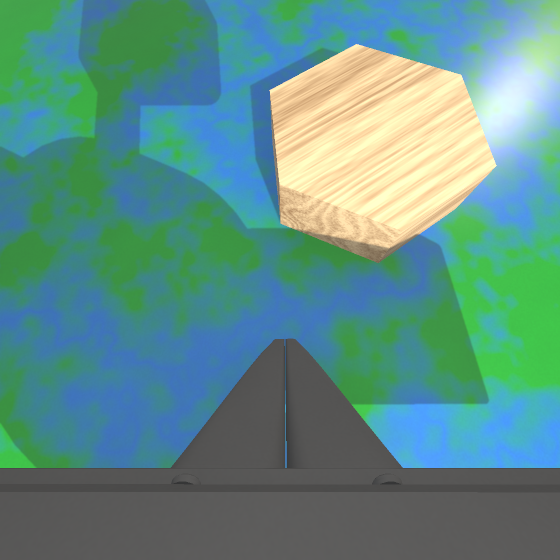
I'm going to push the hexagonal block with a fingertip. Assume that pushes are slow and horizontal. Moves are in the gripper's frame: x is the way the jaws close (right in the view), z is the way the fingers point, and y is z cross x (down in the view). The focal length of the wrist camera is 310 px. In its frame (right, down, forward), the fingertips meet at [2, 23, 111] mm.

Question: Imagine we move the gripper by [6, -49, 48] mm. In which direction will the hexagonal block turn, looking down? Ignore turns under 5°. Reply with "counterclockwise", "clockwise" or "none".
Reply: clockwise
